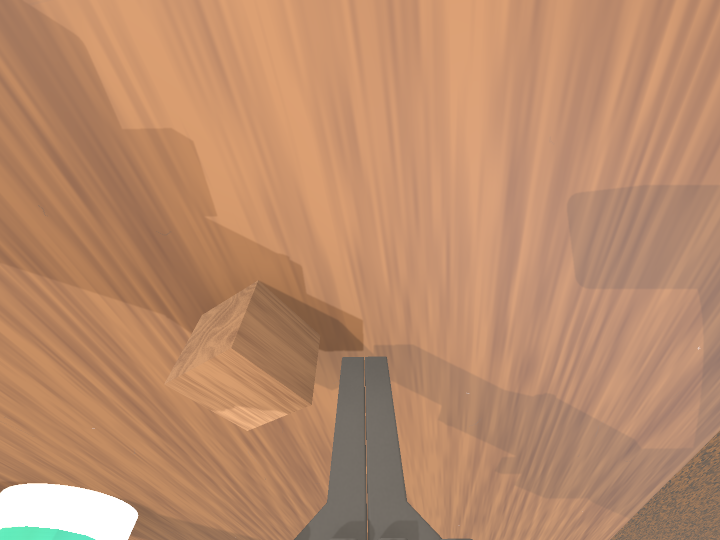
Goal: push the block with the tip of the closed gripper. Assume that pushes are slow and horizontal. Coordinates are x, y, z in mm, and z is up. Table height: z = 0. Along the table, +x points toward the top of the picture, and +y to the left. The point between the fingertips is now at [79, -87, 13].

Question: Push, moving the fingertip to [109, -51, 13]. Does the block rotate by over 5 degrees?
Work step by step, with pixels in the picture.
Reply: The push goes from [364, 371] to [252, 315].
In the picture, it goes mostly left.
The center of mass is at [252, 356]. Projected to the push's height, it's at [254, 352].
The push's line passes above the center of mass.
Pushing left, above the center of mass, turns it counterclockwise.
Answer: Yes
